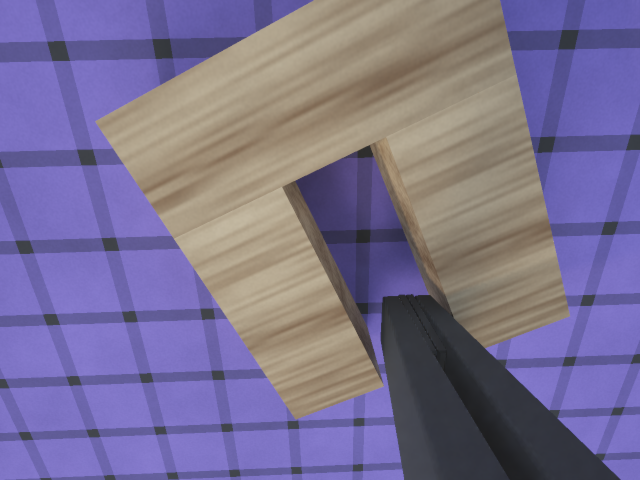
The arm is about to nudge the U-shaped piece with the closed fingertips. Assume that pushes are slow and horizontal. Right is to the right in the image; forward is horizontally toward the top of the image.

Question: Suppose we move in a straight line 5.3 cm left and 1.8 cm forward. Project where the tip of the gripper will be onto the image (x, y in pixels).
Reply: (224, 265)

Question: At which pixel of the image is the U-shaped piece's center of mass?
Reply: (350, 203)

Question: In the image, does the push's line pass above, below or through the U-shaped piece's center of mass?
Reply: Below it

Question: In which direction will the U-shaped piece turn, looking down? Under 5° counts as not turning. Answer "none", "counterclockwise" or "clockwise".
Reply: clockwise

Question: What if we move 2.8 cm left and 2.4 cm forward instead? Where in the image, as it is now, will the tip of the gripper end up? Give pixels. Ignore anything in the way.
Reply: (314, 244)

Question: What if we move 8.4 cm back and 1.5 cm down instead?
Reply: (377, 458)

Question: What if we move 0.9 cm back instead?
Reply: (401, 338)

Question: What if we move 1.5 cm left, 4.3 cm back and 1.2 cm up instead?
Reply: (354, 451)

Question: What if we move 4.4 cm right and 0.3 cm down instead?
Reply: (534, 309)
